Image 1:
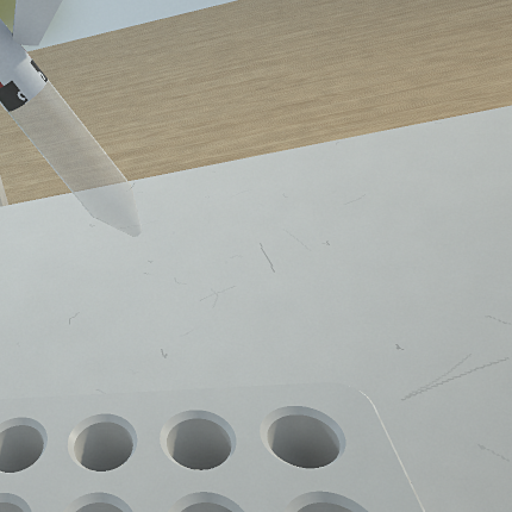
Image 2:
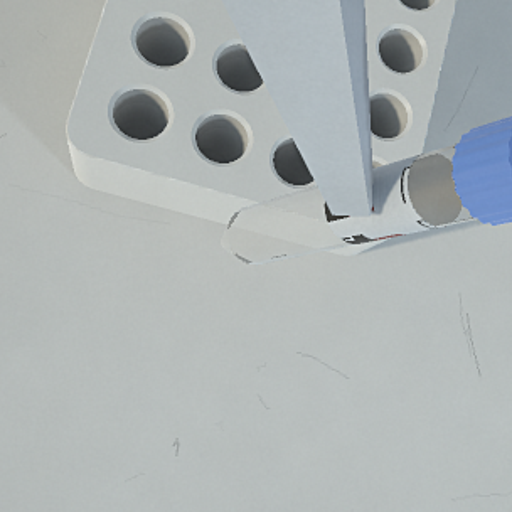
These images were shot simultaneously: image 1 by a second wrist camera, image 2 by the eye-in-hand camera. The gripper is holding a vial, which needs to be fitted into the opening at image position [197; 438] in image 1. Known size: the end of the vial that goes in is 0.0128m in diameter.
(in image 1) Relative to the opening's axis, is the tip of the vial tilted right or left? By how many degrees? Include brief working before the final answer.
Tip at [136, 232]
50 mm back along its center line: [18, 83]
If it were straight, that would be at [90, 47]
The difference has a component of 78.3 px left
At about 4.1 px/mm, that's 78.3 / 4.1 = 19.1 mm
Its top leans asin(19.1 / 50) = 22° that way, so its tip points right
So: 22 deg right

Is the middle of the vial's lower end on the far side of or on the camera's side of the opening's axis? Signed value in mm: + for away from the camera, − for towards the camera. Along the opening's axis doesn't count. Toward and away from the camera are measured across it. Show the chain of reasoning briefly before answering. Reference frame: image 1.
Image 1: tip at [136, 232], opening at [197, 438]
Image 2: tip at [227, 242], opening at [222, 137]
Let g be the gap along the axis, d the offset away from image 1's camera, and s the offset to the right in image 1
s ≈ -2.2 mm
In image 1 it looks 45.4 mm out along the axis: 0.72 g + 0.69 d + 0.01 s = 45.4
In image 2 it looks -21.0 mm out along the axis: 0.26 g - 0.93 d - 0.24 s = -21.0
Solving: g = 32.3 mm, d = 32.2 mm
So: 32.2

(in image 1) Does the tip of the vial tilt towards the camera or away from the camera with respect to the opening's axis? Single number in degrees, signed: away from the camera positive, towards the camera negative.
4
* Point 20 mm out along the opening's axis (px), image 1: [177, 357]
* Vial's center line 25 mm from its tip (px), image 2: [289, 226]
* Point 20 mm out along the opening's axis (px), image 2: [231, 117]
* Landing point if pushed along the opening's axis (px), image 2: [212, 258]
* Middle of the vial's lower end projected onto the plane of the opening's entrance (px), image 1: [163, 341]
